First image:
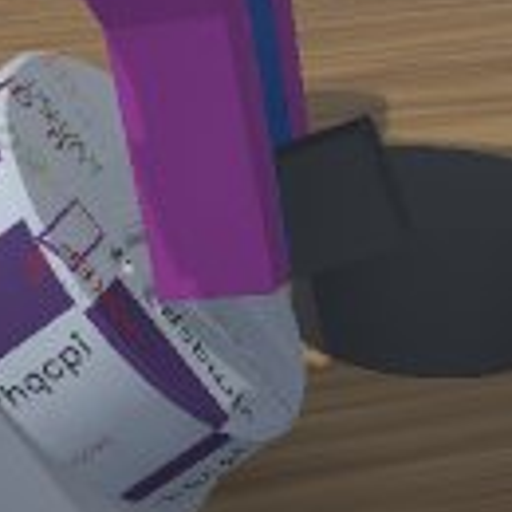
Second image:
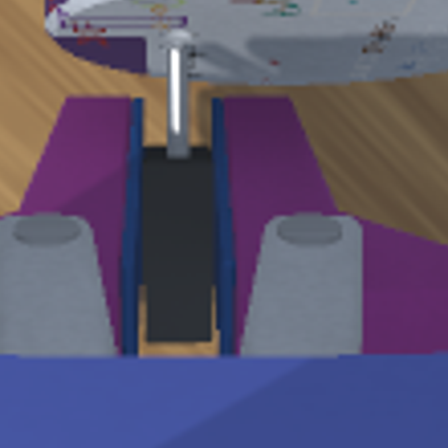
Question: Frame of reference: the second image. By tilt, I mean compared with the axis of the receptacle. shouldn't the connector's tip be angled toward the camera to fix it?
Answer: no
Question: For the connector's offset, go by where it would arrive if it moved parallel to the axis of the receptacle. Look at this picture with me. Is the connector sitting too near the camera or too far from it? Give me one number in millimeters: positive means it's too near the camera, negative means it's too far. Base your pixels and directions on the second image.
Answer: +1.5 mm
